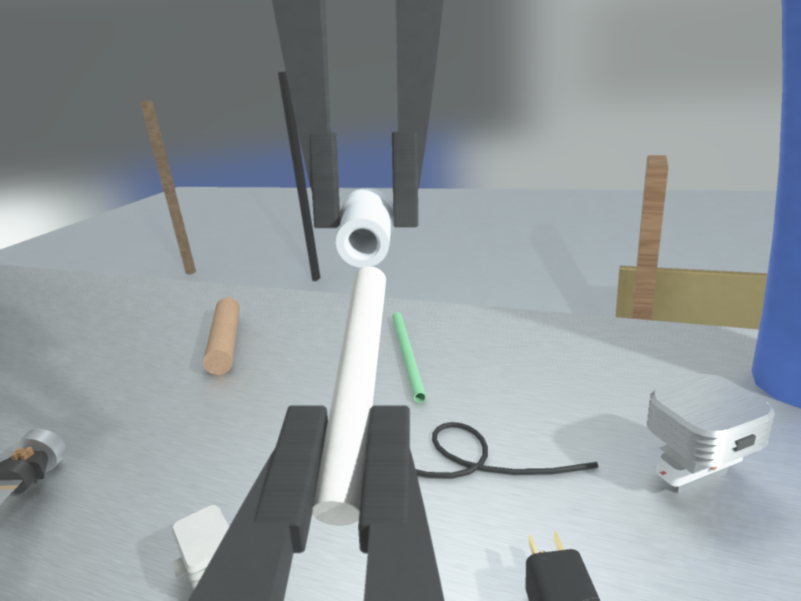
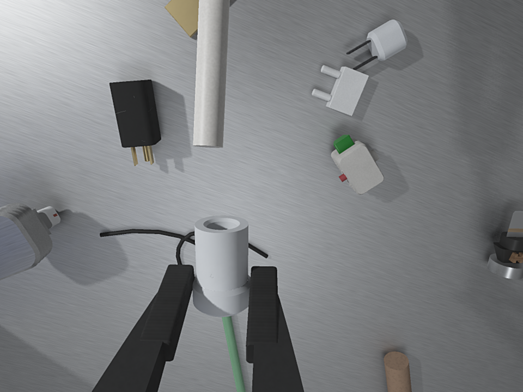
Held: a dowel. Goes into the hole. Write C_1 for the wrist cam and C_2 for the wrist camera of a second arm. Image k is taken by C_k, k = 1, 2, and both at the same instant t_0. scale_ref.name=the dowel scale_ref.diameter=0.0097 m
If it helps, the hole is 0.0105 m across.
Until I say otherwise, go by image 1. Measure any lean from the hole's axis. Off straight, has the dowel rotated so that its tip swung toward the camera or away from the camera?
Toward the camera
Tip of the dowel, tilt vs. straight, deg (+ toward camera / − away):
12°
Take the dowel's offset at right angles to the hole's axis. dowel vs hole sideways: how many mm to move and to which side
4.3 mm, left
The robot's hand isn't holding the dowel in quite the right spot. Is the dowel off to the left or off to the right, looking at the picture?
It's off to the right.
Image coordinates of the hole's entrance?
(362, 243)
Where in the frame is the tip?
(369, 279)
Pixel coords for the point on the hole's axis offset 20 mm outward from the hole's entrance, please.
(357, 268)
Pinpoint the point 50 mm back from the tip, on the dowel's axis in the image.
(350, 410)
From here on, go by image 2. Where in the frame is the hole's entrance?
(221, 223)
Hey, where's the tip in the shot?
(208, 146)
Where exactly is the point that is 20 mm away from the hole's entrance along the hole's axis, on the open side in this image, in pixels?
(220, 166)
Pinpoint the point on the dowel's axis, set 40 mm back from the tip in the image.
(213, 21)
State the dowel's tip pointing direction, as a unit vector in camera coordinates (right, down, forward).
[-0.05, 1.00, 0.06]
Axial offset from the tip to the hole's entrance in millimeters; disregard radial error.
26.3 mm
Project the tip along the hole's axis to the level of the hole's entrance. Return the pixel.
(209, 222)
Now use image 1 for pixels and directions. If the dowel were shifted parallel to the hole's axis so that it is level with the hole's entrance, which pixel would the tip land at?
(374, 245)
